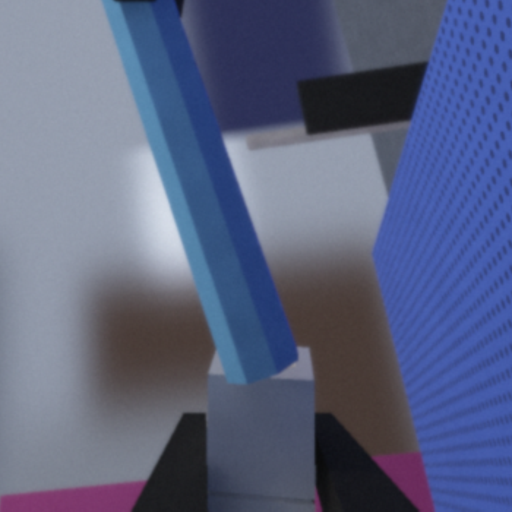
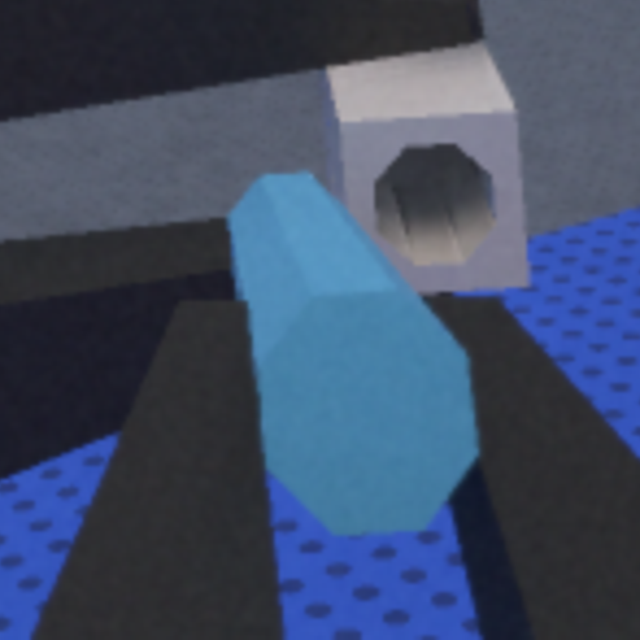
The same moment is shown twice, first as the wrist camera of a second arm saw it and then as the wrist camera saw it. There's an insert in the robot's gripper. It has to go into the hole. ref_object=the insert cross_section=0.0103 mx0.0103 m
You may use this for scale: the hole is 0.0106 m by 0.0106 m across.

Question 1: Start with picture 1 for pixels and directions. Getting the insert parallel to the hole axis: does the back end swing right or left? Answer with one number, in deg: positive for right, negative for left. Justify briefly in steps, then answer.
Tip at [263, 366]
50 mm back along its center line: [151, 38]
If it were straight, that would be at [264, 16]
The difference has a component of 113.4 px left
At about 6.53 px/mm, that's 113.4 / 6.53 = 17.4 mm
Its back end leans asin(17.4 / 50) = 20° that way, so its tip points right
Answer: 20
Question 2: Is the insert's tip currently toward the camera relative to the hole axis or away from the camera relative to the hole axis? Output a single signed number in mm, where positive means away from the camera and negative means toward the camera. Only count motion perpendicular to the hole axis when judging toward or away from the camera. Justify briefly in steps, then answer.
Picture 1: tip at [263, 366], hole at [262, 359]
Picture 2: tip at [289, 238], hole at [434, 204]
Let g be the gap along the axis, d the offset away from picture 1's camera, and s the offset to the right in picture 1
s ≈ 0.2 mm
In picture 1 it looks -0.8 mm out along the axis: 0.95 g + 0.3 d = -0.8
In picture 2 it looks -12.9 mm across the axis (right is positive): 0.98 d - 0.22 s = -12.9
Solving: g = 3.3 mm, d = -13.1 mm
Answer: -13.1
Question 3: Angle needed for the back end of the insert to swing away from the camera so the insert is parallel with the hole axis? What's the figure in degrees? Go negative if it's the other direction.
-1
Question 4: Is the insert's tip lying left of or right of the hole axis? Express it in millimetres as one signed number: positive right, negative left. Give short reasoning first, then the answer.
Tip at [263, 366], hole at [262, 359]
Gap along the axis ≈ 3.3 mm
Pushed straight in, it lands at [263, 391]
Its miss has a component of 1.5 px right
Scale that way ≈ 6.71 px/mm
Offset = 1.5 / 6.71 = 0.2 mm
Answer: 0.2
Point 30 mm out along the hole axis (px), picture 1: [262, 171]
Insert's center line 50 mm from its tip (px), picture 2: [332, 332]
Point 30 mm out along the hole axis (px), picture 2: [501, 402]
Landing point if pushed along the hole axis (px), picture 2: [286, 220]
